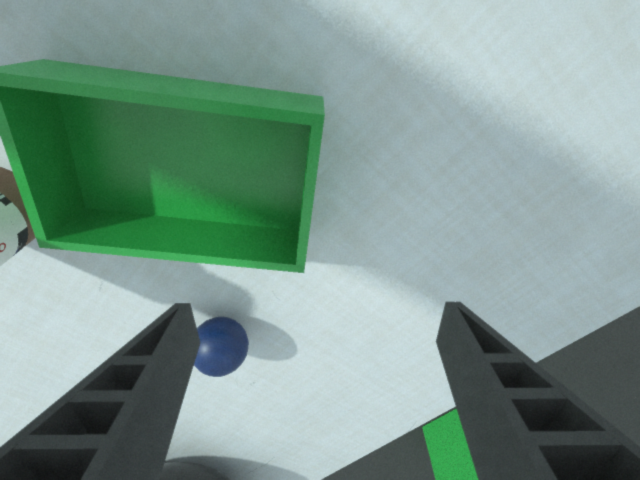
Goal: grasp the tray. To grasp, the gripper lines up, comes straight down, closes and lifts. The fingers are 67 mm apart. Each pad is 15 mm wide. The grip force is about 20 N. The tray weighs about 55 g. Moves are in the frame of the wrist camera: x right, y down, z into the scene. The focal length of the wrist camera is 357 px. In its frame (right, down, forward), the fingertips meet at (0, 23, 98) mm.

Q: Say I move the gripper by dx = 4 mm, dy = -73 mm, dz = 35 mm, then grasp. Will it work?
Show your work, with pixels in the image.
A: Open fingertips: (240, 105) and (420, 104)
Their height above the table: 17 mm
Way in: a finger hits the tray at (218, 100).
Answer: No.

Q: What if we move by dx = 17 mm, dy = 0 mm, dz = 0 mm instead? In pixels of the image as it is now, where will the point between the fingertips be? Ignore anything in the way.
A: (378, 322)

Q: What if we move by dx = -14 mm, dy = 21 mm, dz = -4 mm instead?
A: (266, 408)

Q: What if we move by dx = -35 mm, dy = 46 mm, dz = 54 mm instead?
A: (237, 400)

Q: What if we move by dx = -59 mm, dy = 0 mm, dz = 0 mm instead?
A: (103, 322)

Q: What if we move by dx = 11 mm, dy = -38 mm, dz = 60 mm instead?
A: (344, 205)

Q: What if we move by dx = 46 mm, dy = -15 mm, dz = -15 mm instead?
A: (517, 272)

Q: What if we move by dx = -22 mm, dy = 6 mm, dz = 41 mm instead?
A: (261, 312)

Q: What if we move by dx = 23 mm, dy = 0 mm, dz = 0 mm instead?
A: (403, 322)
